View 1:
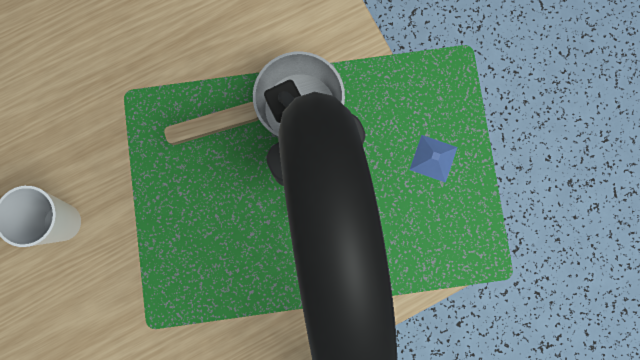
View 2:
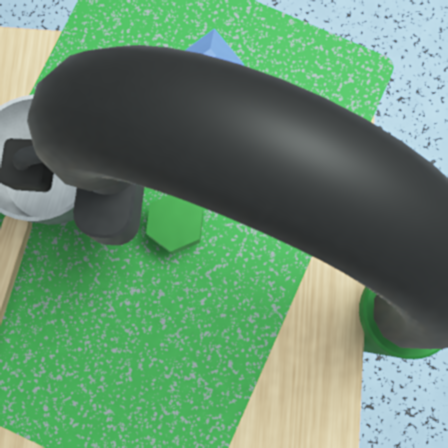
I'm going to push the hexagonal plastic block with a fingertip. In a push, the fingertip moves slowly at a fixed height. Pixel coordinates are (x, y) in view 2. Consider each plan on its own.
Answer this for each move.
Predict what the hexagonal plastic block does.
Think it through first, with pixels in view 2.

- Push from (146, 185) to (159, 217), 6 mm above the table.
Center of mass: (175, 223)
Looking along the push, its line passes 12 mm right of the center of mass.
Pushing on the right turns it counterclockwise.
Answer: It slides, and turns counterclockwise by about 30° (seen from above).

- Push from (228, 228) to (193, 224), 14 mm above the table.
Center of mass: (175, 223)
Looking along the push, its line passes 1 mm right of the center of mass.
That leaves almost no lever to turn it.
Answer: It slides along with almost no turn.
